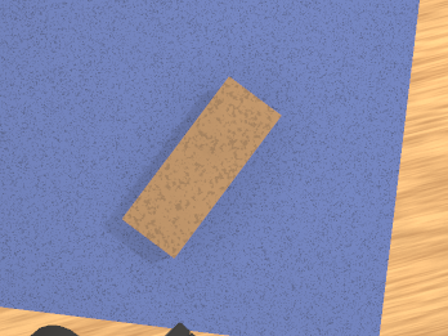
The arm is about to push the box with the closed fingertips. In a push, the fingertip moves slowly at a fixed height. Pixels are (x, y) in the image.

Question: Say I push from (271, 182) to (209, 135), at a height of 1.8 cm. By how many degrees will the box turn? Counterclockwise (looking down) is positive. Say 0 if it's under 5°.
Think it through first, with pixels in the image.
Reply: In the image, it goes mostly left.
The center of mass is at (203, 167).
The push's line passes above the center of mass.
Pushing left, above the center of mass, turns it counterclockwise.
Answer: 29
